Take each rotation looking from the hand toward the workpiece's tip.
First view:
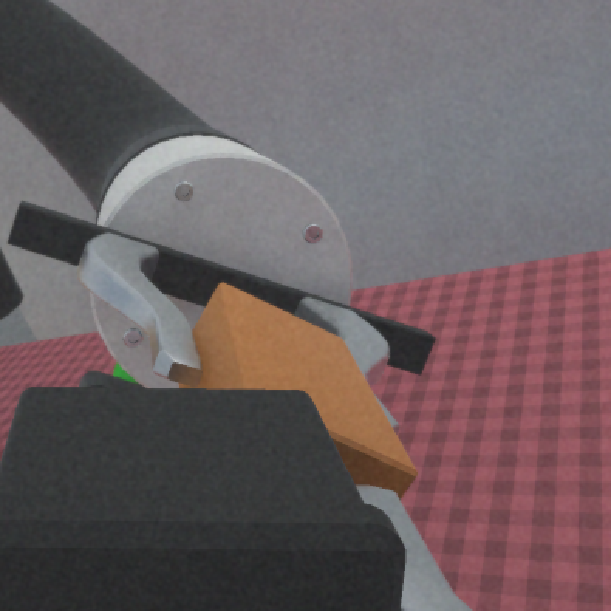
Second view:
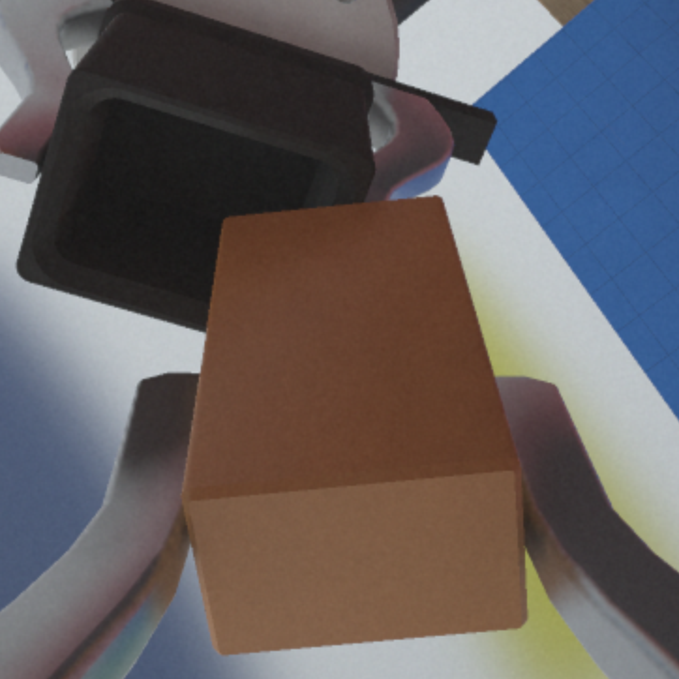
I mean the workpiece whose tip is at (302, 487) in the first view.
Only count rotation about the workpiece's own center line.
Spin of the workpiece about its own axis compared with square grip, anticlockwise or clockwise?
Anticlockwise
